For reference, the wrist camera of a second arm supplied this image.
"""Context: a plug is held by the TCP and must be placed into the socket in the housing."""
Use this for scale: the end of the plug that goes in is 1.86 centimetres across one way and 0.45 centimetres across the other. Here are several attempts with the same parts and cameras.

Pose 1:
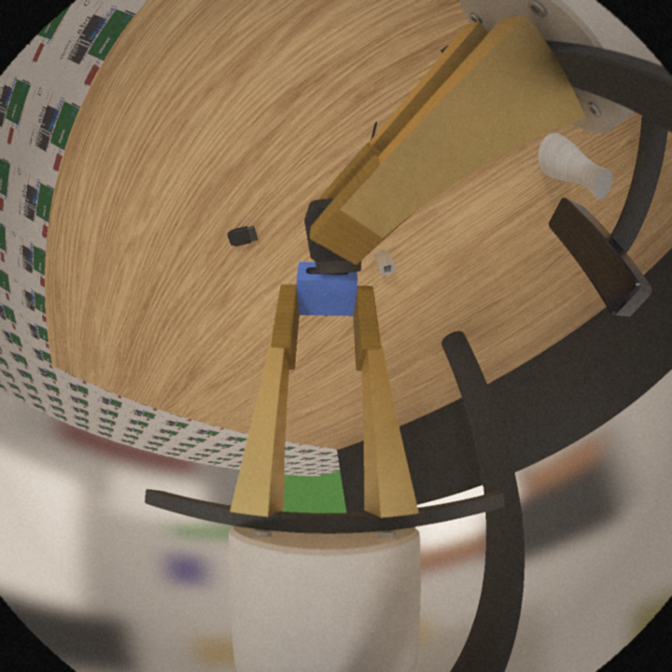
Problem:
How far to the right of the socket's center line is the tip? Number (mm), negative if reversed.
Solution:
4.9
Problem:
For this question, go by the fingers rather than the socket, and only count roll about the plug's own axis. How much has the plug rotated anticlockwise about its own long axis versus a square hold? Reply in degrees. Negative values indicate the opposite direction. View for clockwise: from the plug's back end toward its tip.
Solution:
0.0
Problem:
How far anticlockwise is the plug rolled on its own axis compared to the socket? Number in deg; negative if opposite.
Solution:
0.0
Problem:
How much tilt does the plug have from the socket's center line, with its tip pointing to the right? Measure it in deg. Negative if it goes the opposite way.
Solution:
5.9

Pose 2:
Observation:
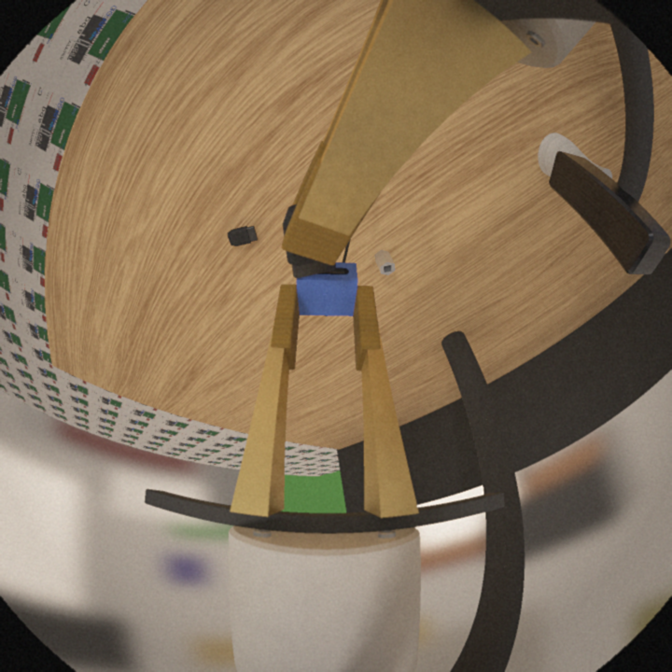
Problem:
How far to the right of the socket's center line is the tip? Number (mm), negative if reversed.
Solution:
-5.5
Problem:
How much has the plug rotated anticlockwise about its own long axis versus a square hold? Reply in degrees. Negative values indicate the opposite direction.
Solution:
18.2
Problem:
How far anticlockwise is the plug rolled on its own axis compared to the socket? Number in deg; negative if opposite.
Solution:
18.1
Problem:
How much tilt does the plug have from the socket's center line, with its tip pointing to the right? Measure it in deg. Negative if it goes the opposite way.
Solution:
1.4

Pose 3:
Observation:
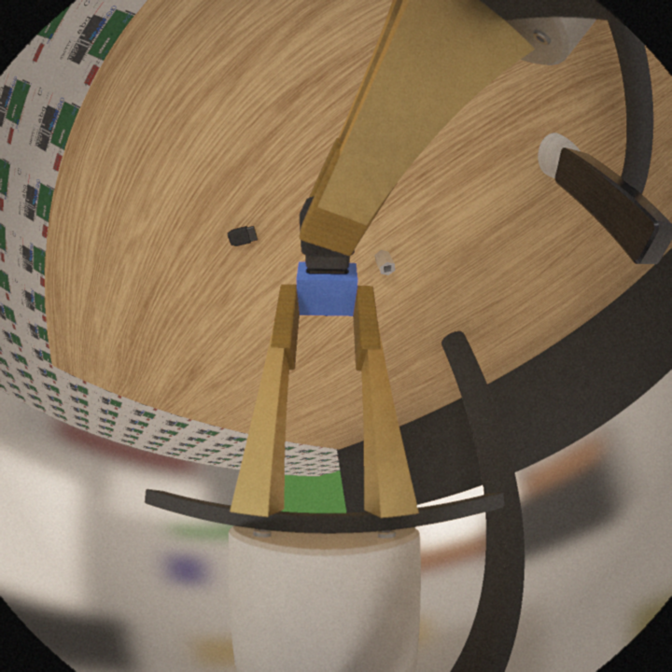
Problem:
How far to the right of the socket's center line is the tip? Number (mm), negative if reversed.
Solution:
0.0
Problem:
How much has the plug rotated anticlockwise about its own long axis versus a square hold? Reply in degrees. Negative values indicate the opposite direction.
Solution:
0.0
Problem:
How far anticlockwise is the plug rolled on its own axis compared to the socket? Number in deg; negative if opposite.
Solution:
0.0
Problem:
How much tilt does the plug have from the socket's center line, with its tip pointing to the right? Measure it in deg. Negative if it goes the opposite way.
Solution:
0.0

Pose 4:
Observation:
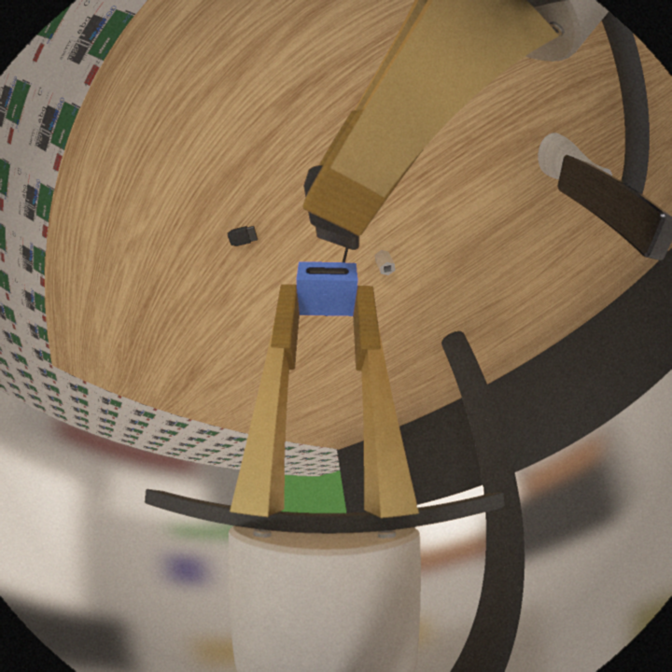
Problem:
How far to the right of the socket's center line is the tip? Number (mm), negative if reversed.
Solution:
3.7
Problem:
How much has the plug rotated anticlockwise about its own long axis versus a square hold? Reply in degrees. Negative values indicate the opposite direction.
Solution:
-32.2
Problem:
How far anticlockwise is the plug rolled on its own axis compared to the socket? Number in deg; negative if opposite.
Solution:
-30.5
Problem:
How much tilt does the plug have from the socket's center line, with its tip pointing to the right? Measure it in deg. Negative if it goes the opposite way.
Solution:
5.7

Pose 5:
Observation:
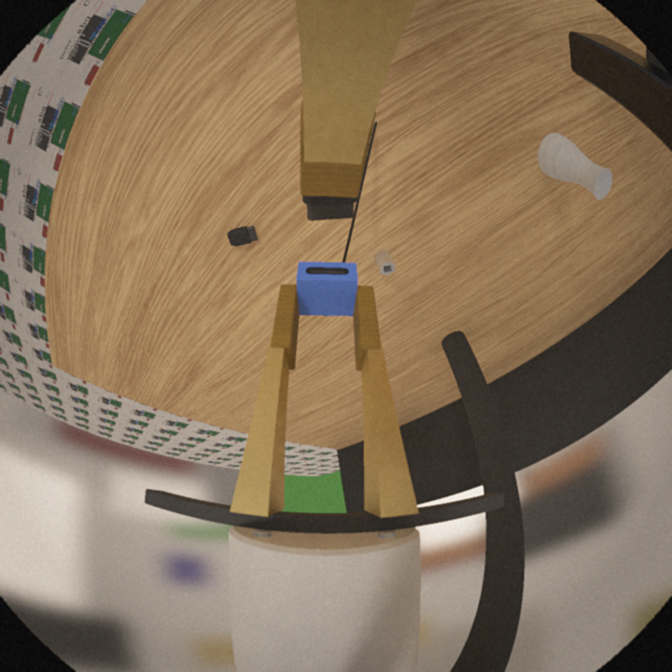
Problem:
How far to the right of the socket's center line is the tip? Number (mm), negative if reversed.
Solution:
0.6
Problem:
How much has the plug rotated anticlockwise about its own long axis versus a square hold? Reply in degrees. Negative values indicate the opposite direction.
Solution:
6.7
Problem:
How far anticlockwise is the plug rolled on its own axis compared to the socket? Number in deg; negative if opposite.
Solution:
8.8
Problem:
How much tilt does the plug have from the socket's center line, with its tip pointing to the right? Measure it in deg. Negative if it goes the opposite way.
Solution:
0.9

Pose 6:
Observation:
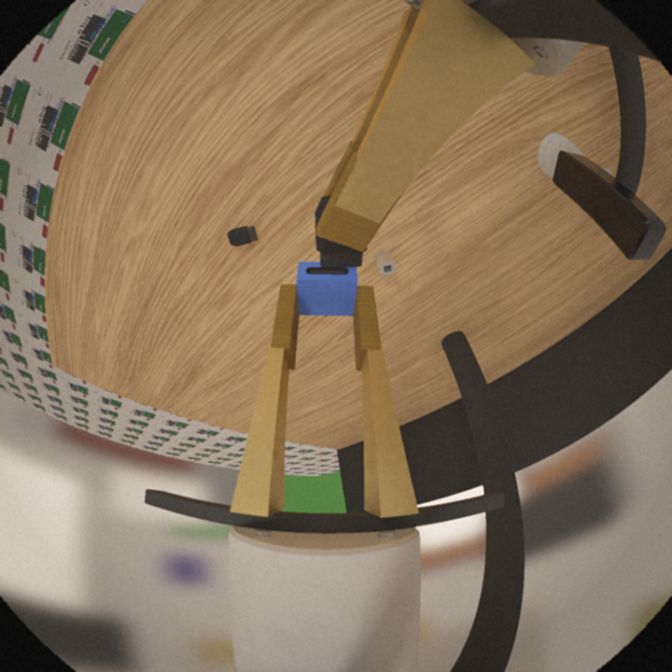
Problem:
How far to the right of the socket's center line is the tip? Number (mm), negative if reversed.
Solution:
5.9
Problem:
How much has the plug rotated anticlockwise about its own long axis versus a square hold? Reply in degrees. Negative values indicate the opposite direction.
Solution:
1.5
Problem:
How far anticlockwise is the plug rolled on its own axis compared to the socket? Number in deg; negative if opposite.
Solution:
1.4
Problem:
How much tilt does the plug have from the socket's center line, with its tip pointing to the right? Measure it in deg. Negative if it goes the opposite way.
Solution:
2.0

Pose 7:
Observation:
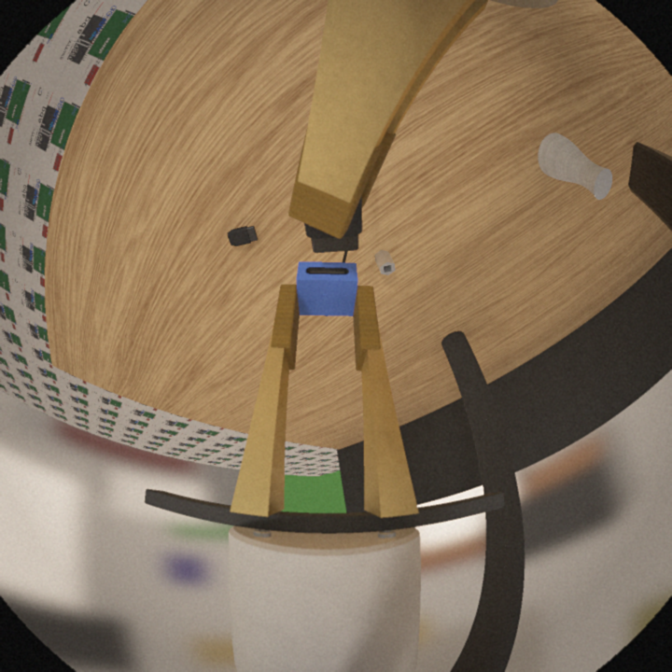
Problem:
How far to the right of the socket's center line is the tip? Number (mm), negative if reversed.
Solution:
3.2
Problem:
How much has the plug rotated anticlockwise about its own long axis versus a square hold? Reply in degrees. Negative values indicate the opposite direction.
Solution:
21.8
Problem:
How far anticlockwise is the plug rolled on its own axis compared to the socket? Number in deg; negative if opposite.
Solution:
0.1
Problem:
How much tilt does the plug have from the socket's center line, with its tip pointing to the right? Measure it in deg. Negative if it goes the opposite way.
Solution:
6.7

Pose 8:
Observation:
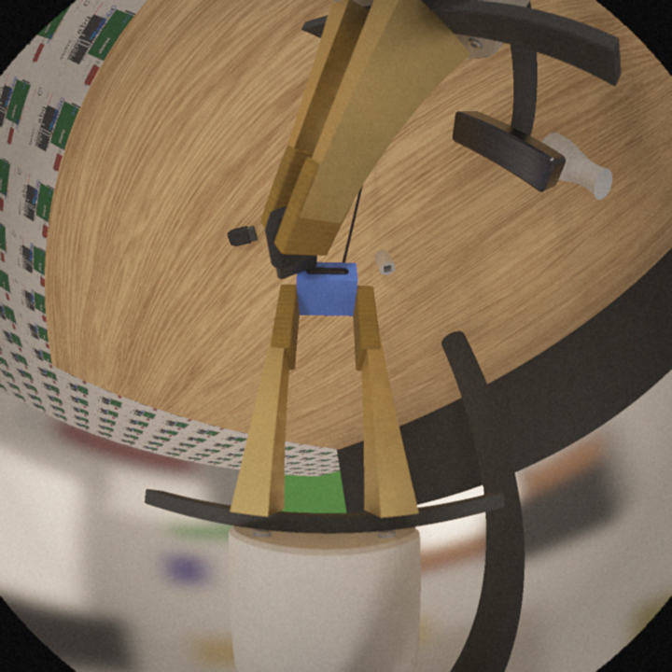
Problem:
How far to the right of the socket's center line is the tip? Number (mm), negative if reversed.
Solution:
-12.9
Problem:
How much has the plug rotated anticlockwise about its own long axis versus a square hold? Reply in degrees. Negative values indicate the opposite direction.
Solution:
0.0
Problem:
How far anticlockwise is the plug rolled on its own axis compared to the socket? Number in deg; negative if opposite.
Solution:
29.6
